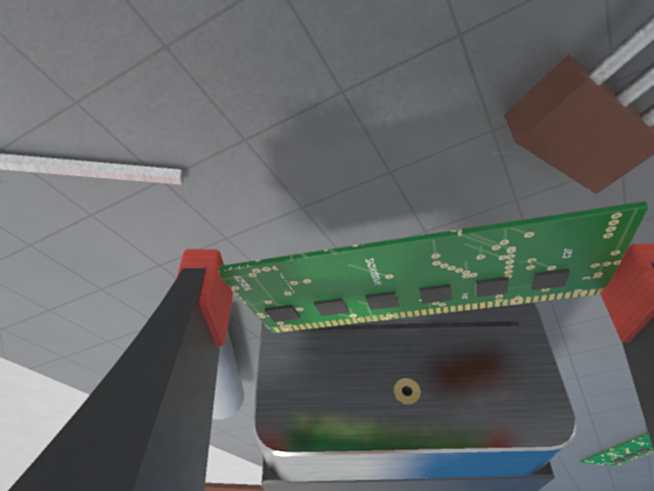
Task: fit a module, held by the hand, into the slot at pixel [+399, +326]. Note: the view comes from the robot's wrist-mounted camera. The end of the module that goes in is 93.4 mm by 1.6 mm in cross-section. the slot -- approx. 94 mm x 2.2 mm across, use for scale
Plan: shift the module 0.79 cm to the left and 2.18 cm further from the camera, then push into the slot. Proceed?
No. Tilt the module's back end 11 degrees to the right and 11 degrees further from the camera, pivoting on its leading end. Then make that move, and push it straight in.
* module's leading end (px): [426, 312]
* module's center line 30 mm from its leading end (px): [416, 261]
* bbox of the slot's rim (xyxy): [284, 321, 514, 331]
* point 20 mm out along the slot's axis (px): [404, 297]
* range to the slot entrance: 19.1 cm
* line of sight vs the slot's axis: 31 degrees
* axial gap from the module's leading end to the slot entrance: 4.71 cm
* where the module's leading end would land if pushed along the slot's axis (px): [409, 381]
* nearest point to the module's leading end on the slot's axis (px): [412, 250]
